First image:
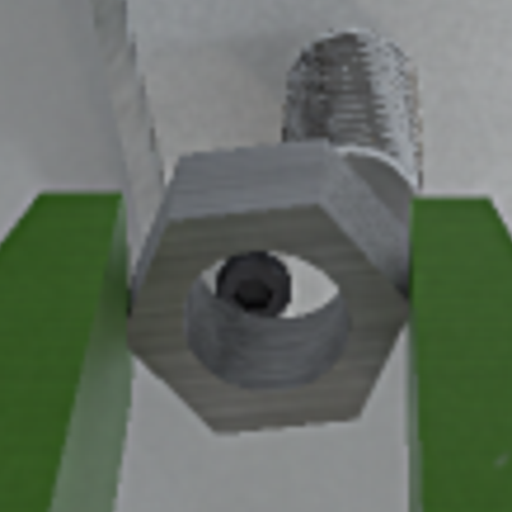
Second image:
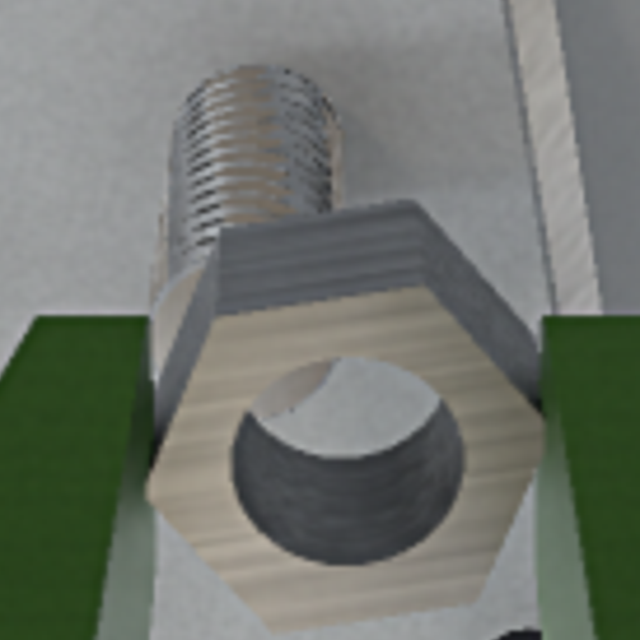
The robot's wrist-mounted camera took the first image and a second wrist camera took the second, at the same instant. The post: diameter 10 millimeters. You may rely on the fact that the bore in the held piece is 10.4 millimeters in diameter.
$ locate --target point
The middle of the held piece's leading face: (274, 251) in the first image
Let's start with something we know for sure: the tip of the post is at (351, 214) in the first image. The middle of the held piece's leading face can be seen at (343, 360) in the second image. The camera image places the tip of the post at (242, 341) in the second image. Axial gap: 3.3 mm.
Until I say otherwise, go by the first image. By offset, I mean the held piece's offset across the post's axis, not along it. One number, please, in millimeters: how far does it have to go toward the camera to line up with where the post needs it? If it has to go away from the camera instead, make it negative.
+1 mm

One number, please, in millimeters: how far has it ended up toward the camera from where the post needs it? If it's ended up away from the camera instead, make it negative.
-1 mm

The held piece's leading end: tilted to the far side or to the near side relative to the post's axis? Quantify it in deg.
3.5° to the near side

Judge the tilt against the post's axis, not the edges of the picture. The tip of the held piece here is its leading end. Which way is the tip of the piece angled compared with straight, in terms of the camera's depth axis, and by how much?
Toward the camera, 3.5°

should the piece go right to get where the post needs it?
yes

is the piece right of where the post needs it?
no

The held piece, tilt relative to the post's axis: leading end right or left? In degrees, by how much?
1.3° right

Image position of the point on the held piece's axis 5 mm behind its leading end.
(269, 292)

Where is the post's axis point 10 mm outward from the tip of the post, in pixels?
(349, 287)

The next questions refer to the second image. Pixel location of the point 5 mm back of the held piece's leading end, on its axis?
(345, 418)

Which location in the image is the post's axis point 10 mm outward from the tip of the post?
(233, 468)

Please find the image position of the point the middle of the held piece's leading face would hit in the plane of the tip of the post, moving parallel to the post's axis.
(343, 322)

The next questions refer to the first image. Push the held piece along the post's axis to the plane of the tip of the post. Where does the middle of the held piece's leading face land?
(276, 228)
